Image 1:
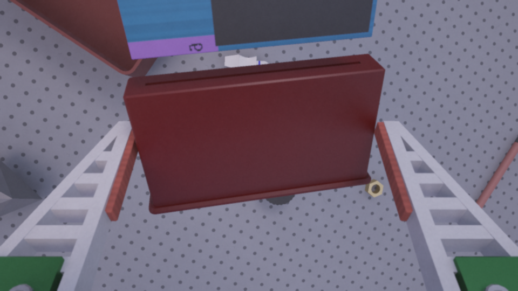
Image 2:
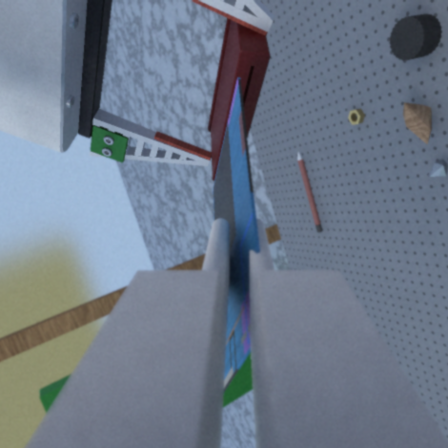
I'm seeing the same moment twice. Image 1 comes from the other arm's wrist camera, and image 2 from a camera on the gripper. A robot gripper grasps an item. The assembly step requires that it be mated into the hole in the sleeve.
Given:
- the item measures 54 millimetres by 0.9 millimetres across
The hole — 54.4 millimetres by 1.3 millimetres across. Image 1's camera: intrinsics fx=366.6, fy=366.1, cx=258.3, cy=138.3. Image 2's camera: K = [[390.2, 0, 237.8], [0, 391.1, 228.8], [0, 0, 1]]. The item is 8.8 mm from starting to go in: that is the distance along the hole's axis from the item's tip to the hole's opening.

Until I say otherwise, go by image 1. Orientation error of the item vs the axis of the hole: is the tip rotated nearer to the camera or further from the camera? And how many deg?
0°
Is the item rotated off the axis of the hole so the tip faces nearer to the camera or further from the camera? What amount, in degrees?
0°
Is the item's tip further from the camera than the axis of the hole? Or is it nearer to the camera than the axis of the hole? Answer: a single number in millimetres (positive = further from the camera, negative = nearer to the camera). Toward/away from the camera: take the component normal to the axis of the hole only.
-5.6
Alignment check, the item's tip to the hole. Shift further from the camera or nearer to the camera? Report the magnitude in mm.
further, 5.6 mm
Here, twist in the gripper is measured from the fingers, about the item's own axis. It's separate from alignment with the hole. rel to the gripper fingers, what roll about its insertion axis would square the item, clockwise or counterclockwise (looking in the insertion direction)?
counterclockwise
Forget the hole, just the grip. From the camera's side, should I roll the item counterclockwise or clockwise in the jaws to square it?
counterclockwise
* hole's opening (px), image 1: (256, 73)
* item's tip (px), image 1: (256, 47)
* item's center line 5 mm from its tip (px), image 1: (255, 25)
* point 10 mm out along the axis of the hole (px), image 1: (254, 33)
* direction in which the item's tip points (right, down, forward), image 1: [0.03, 0.82, 0.58]
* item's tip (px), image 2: (224, 140)
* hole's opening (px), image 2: (237, 128)
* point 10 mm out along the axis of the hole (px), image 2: (238, 144)
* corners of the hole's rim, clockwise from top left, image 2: (250, 68), (253, 68), (227, 173), (224, 173)
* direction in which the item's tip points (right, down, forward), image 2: [-0.06, -0.80, 0.59]
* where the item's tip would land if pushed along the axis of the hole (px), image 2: (223, 125)
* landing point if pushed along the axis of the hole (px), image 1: (257, 83)
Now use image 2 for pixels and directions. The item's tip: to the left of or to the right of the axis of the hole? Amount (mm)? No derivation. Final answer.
left, 5.2 mm
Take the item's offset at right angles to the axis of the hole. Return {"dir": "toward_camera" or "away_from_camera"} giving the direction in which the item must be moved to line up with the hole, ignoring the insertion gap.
{"dir": "away_from_camera"}
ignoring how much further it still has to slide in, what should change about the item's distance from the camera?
make it farther
